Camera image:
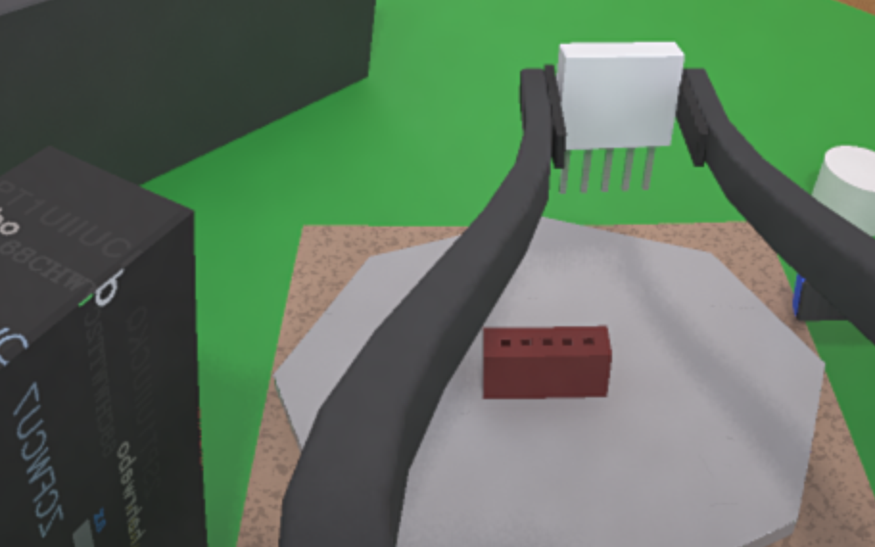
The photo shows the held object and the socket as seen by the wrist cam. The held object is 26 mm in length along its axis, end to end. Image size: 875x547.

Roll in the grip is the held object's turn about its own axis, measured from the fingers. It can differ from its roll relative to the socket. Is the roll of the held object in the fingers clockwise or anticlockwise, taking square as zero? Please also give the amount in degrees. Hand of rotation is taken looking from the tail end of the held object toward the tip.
7° anticlockwise
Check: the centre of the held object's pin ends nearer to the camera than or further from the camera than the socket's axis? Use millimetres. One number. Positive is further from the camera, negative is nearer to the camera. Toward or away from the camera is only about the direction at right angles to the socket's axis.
9
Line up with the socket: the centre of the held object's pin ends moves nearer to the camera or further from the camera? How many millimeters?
9 mm nearer
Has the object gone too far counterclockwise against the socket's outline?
Yes
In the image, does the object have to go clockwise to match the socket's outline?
Yes.
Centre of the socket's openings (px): [547, 341]
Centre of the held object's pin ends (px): [603, 190]
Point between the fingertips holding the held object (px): [611, 79]
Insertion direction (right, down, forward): [0.00, 0.90, 0.43]
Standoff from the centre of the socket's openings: 26 mm
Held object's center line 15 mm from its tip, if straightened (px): [610, 109]
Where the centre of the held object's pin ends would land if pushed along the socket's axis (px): [592, 311]
